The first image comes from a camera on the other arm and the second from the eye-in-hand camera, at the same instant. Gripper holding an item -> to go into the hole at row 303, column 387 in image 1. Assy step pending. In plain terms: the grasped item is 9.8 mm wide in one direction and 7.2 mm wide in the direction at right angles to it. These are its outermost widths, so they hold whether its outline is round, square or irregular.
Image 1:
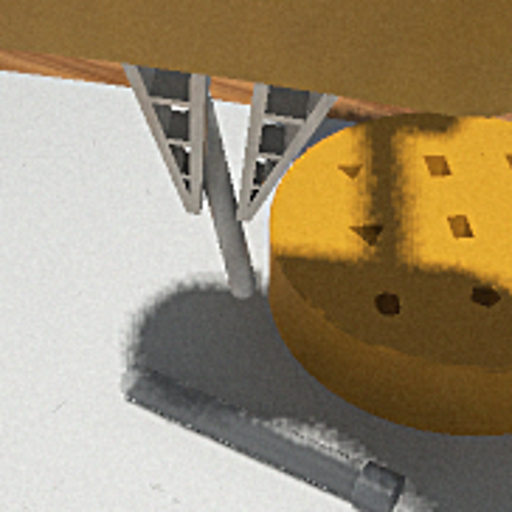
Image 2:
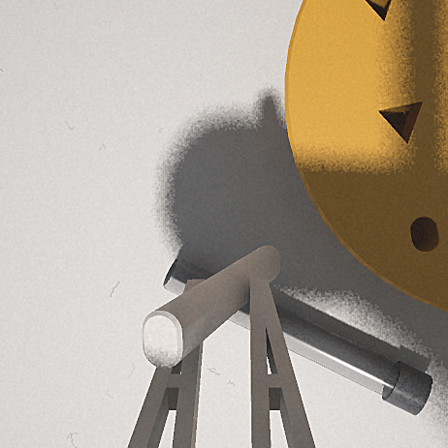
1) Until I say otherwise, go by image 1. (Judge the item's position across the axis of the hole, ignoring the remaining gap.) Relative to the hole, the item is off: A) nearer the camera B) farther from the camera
A
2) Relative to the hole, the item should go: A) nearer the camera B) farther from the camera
B
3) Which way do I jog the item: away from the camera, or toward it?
away
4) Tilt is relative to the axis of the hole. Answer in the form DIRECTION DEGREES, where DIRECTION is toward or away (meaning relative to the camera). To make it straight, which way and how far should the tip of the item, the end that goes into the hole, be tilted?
toward 2.3
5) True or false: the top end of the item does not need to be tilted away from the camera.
False
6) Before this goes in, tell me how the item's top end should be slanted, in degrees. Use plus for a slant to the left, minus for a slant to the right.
-9.7°
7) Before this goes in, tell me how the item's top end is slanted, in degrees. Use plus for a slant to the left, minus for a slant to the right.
+9.7°
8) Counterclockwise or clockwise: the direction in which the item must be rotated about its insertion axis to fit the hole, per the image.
counterclockwise
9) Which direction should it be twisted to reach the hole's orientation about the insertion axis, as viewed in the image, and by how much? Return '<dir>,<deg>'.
counterclockwise,11.4
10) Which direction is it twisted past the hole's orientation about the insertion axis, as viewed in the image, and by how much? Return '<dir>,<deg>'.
clockwise,11.4
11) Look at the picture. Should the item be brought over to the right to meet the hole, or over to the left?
right
